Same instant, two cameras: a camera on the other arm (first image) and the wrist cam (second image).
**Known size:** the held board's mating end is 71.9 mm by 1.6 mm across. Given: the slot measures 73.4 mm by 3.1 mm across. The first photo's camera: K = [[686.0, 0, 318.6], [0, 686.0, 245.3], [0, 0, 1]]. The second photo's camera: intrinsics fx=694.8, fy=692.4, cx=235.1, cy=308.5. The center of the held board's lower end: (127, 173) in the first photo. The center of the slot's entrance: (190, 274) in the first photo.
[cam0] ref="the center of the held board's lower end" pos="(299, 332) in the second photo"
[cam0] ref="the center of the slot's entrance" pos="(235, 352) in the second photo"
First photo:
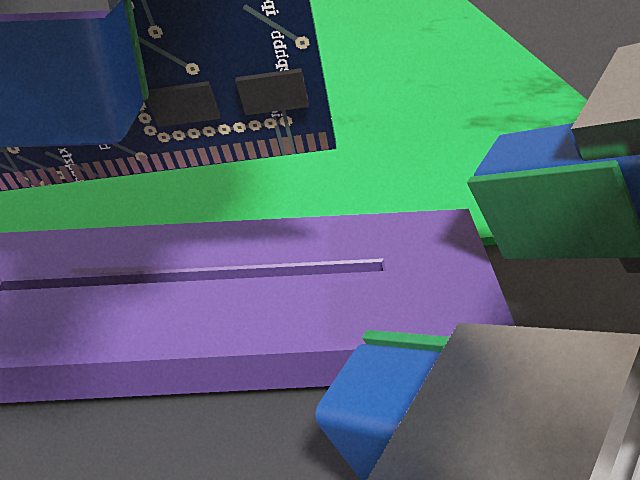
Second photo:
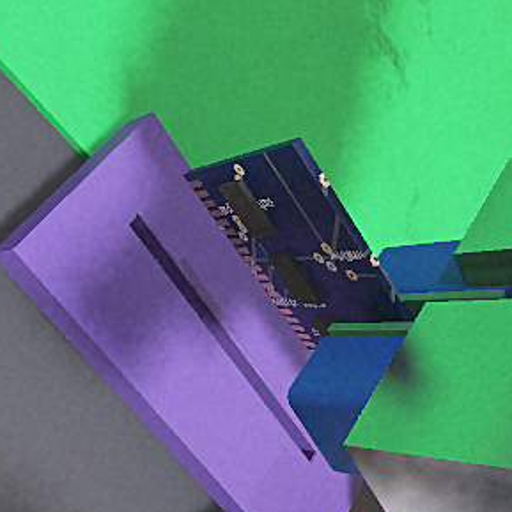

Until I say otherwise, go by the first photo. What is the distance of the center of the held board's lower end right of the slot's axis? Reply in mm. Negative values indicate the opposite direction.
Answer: -7.2
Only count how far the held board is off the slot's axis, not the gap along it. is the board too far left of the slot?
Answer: yes
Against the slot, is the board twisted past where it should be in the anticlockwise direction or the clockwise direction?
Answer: clockwise
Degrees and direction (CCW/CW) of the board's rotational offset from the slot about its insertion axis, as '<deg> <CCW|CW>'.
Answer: 3 CW
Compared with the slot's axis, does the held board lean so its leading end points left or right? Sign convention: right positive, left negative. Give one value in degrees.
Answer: 10
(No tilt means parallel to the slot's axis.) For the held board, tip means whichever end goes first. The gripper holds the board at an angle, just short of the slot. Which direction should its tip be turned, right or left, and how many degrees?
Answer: Left, 10 degrees
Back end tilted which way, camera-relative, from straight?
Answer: Toward the camera.
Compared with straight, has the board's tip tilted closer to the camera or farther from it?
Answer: Farther from the camera.
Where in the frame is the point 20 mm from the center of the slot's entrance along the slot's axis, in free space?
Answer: (173, 183)
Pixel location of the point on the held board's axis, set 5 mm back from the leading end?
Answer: (116, 150)
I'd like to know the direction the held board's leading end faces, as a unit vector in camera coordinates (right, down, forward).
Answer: [0.16, 0.65, 0.74]
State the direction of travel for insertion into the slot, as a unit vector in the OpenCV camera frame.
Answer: [0.04, 0.82, 0.57]
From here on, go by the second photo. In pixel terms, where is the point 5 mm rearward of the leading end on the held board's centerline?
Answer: (315, 334)
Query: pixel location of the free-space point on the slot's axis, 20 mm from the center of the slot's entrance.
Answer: (307, 354)
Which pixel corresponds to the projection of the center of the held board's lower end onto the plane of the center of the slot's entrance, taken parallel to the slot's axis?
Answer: (215, 332)
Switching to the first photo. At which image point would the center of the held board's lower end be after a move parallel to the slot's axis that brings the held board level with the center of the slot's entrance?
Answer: (152, 279)
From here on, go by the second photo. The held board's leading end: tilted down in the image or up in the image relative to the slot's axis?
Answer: Up
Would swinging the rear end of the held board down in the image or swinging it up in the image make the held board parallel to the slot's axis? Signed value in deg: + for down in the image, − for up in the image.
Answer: -4
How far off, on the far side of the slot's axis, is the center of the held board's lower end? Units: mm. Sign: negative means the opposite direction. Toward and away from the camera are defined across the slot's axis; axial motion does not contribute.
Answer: -5.9
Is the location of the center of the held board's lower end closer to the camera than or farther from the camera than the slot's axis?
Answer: Closer
